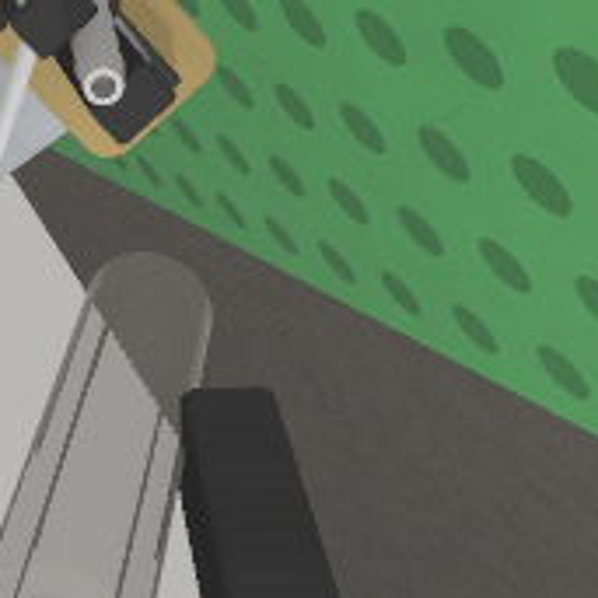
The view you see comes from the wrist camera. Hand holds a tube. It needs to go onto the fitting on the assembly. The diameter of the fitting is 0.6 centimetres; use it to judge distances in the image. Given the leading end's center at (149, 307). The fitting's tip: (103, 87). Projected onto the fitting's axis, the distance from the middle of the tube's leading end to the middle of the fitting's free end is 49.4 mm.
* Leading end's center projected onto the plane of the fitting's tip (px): (103, 86)

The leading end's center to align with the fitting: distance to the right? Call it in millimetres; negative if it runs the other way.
0.0

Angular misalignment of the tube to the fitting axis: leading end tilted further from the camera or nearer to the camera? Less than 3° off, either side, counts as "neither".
Further

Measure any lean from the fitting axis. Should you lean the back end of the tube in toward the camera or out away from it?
away

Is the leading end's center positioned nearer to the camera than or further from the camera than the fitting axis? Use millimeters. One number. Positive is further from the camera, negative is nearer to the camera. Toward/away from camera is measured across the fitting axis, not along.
-0.1

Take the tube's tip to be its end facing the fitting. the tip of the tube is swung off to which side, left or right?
right

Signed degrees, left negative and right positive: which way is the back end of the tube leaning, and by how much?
-14°
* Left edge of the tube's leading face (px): (88, 312)
